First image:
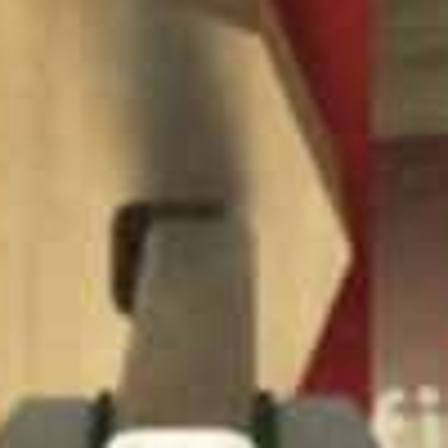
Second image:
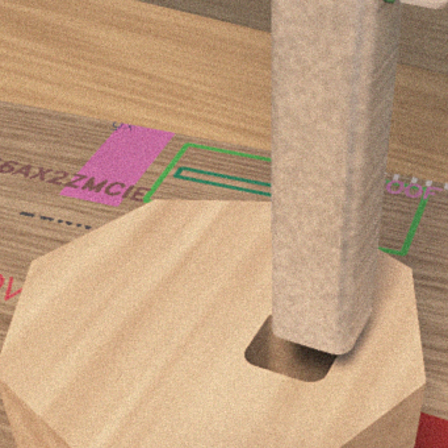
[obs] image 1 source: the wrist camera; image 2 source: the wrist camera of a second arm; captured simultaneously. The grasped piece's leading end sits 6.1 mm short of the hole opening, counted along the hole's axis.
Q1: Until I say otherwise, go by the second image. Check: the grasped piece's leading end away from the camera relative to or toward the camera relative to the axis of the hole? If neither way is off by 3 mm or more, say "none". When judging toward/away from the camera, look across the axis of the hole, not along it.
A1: none

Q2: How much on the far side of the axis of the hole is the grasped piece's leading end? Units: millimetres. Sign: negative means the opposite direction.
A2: -1

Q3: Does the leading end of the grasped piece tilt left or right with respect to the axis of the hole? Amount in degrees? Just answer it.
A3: 0 degrees

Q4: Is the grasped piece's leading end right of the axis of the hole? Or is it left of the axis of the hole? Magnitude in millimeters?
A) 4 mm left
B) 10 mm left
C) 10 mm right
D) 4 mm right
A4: D

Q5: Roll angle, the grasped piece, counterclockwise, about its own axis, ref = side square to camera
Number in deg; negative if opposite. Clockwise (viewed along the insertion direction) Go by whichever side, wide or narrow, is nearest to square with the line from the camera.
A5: -20

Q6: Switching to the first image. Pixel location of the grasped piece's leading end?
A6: (202, 275)

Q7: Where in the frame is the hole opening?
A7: (169, 260)

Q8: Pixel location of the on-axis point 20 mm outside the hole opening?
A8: (162, 322)

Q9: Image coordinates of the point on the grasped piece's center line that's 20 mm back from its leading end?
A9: (196, 340)

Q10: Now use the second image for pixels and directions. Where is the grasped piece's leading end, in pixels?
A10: (322, 319)

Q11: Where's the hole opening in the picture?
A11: (295, 345)

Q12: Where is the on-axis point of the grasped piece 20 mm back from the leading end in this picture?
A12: (328, 196)

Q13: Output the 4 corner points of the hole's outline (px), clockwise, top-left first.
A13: (273, 307), (351, 330), (320, 386), (238, 360)

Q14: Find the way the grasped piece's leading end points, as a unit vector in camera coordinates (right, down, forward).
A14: [0.01, 0.69, 0.72]

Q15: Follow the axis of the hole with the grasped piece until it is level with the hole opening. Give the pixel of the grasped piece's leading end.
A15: (320, 351)

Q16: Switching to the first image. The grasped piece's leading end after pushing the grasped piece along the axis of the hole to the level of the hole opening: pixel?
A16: (203, 257)

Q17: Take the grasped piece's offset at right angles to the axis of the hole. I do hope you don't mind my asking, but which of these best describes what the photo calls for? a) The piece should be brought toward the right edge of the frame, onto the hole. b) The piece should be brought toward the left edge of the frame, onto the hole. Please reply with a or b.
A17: b

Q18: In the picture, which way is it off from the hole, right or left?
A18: right
